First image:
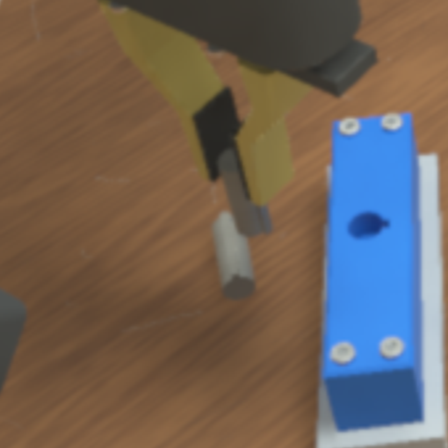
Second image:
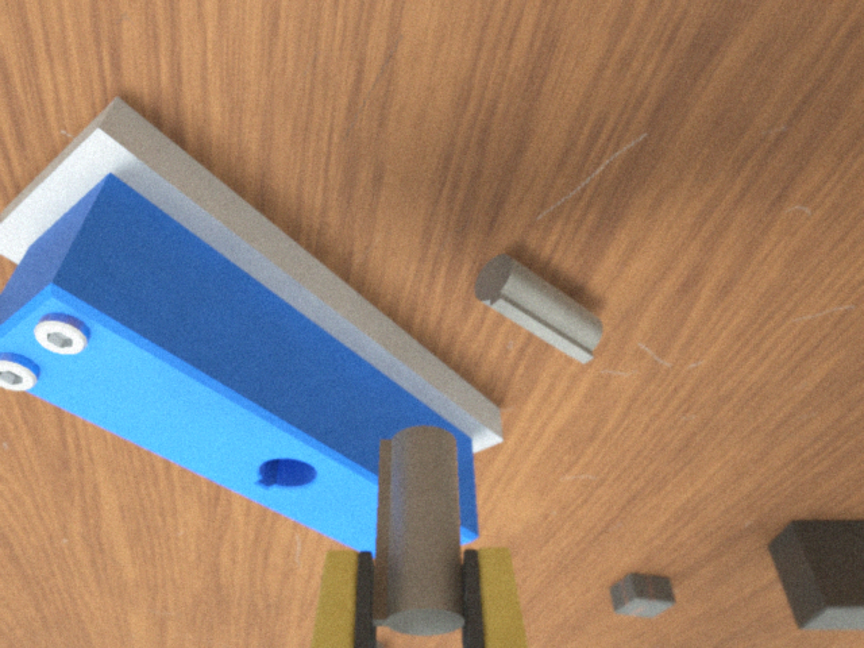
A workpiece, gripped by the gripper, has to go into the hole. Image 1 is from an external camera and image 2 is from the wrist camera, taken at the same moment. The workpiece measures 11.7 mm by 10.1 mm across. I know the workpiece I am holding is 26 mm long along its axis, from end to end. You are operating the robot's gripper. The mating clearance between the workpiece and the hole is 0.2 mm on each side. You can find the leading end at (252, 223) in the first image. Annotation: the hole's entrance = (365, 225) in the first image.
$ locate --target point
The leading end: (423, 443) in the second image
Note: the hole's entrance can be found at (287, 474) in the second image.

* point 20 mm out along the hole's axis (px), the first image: (355, 177)
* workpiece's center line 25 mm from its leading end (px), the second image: (424, 611)
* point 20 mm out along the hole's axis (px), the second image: (272, 585)
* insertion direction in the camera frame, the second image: [-0.01, -0.74, 0.67]
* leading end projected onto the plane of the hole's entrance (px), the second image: (423, 410)
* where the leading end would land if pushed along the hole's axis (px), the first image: (256, 237)

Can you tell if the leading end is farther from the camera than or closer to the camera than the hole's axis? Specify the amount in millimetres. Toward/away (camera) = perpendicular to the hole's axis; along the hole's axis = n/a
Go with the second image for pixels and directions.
closer, 22.4 mm

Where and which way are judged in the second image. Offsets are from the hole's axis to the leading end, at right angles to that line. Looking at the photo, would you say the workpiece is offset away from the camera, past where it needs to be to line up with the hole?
No

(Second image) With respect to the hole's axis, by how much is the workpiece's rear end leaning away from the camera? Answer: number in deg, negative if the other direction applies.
0

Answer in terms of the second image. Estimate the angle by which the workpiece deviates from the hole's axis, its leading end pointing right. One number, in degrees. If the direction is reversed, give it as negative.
0

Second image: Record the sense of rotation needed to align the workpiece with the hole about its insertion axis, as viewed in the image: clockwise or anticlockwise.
anticlockwise
